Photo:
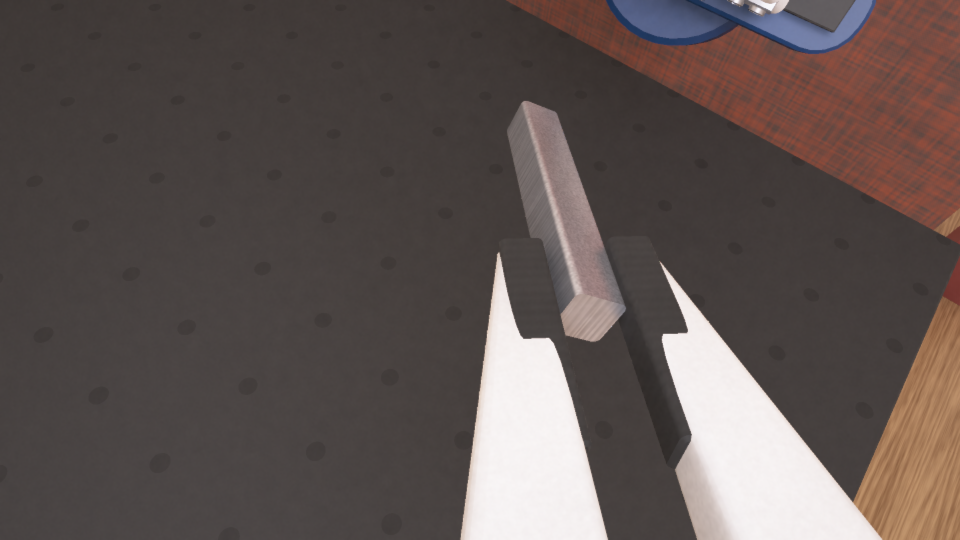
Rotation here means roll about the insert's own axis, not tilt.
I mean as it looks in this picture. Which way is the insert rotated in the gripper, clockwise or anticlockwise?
clockwise
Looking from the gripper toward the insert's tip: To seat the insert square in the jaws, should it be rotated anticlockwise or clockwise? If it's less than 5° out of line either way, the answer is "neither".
anticlockwise
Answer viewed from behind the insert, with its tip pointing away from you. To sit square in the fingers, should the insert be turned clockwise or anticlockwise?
anticlockwise
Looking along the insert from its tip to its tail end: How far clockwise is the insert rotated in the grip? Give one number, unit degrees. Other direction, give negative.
-22.0
